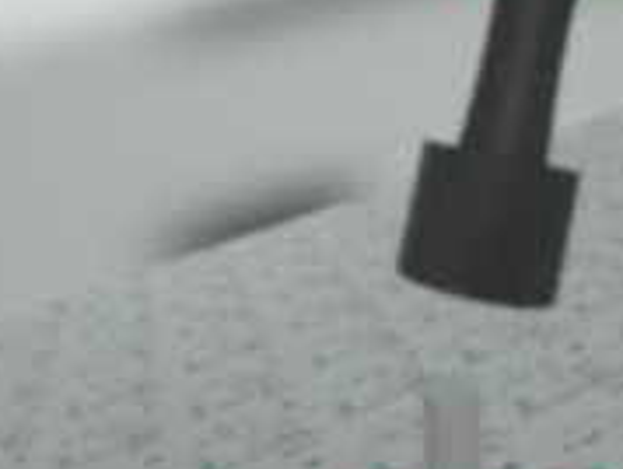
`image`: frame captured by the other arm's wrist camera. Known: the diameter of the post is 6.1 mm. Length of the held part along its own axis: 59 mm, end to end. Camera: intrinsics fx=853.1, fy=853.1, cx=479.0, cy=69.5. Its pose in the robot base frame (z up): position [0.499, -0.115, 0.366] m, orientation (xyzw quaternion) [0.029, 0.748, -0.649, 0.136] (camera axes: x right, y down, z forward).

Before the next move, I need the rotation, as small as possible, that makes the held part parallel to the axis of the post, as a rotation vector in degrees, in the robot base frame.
[-14, 11, -3]

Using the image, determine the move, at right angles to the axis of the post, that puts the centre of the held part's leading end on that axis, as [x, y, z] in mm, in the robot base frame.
[2.1, 2.0, 0.5]

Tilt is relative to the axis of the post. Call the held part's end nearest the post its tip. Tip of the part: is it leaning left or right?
Left.

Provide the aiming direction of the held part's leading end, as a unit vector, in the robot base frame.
[0.40, 0.26, -0.88]

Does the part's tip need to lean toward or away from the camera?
It needs to lean away from the camera.

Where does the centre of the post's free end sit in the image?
[452, 387]

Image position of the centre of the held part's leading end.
[474, 287]

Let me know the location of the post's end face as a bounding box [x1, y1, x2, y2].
[423, 373, 481, 402]

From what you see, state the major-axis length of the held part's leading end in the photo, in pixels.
165

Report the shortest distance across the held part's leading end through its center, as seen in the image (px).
28

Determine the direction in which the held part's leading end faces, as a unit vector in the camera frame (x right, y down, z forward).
[-0.21, 0.97, -0.08]

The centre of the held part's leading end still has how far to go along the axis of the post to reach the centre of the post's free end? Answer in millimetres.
10.3 mm

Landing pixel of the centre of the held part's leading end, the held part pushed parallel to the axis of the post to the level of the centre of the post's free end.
[475, 378]
